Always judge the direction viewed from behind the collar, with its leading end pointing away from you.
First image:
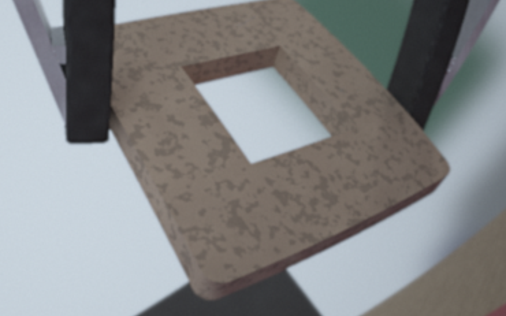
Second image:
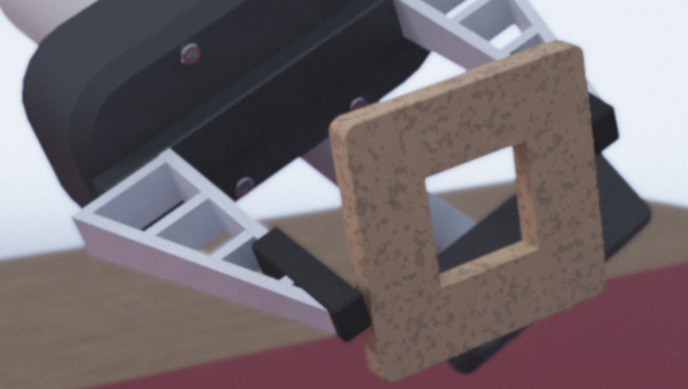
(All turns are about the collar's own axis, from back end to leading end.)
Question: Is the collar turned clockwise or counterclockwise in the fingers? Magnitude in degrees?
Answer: counterclockwise, 15 degrees
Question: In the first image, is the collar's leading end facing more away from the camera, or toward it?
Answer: away
